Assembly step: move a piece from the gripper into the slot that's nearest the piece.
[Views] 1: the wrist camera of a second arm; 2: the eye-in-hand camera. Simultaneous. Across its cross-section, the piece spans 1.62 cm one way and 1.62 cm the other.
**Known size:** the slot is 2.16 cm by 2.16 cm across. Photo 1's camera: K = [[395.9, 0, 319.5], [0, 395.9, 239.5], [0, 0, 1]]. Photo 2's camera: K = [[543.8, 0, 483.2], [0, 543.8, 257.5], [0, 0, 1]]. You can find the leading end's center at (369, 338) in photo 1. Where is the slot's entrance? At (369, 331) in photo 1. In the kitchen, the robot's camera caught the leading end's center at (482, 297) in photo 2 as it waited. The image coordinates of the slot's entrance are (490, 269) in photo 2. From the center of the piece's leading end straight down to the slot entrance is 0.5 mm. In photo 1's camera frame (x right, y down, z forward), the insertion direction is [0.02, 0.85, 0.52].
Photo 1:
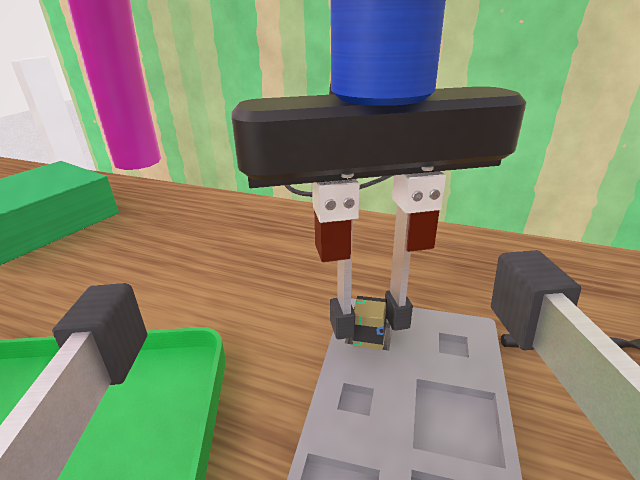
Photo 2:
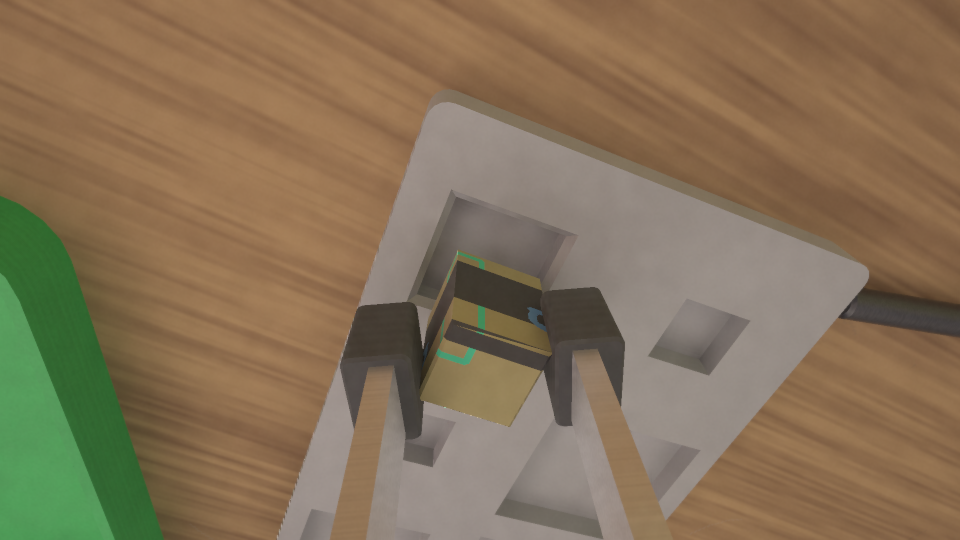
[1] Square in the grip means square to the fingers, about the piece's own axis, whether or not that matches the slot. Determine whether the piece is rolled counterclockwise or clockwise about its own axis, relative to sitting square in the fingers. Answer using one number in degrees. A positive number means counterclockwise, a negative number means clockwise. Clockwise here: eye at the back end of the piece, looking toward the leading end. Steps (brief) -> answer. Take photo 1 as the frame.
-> Across its leading end, its midline runs from (356, 336) to (383, 340)
Square in the fingers, that would run from (356, 340) to (382, 335)
So it's rolled about 26° clockwise
Answer: -26
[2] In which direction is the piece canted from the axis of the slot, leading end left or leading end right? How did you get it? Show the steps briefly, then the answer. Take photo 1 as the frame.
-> Leading end at (369, 338)
20 mm back along its center line: (369, 310)
If it were straight, that would be at (371, 311)
The difference has a component of 1.6 px left
At about 1.9 px/mm, that's 1.6 / 1.9 = 0.8 mm
Its back end leans asin(0.8 / 20) = 2° that way, so its leading end points right
Answer: right
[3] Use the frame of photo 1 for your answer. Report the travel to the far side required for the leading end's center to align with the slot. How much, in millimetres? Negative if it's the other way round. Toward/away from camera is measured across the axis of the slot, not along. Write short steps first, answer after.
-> Photo 1: leading end at (369, 338), slot at (369, 331)
Photo 2: leading end at (482, 297), slot at (490, 269)
Let g be the gap along the axis, d the offset away from photo 1's camera, and s the offset to the right in photo 1
s ≈ 0.3 mm
In photo 1 it looks -3.8 mm out along the axis: 0.72 g + 0.7 d = -3.8
In photo 2 it looks 5.1 mm out along the axis: 0.5 g - 0.81 d + 0.32 s = 5.1
Solving: g = 0.5 mm, d = -5.9 mm
Answer: 5.9
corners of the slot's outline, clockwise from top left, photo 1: (354, 315), (390, 321), (386, 348), (347, 341)
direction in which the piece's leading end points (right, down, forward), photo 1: [0.07, 0.86, 0.51]
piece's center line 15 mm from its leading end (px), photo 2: (482, 345)
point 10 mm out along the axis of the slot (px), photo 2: (493, 299)
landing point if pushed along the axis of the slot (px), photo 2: (482, 296)
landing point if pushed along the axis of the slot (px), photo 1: (369, 338)
